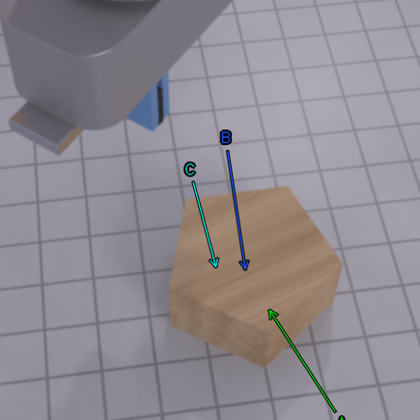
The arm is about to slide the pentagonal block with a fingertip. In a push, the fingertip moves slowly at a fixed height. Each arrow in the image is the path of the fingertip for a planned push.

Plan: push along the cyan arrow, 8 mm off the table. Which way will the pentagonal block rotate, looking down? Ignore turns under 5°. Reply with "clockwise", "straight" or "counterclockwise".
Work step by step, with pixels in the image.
The push goes from (193, 182) to (215, 266).
In the image, it goes mostly down.
The center of mass is at (249, 271). Projected to the push's height, it's at (248, 281).
The push's line passes left of the center of mass.
Pushing down, left of the center of mass, turns it counterclockwise.
Answer: counterclockwise
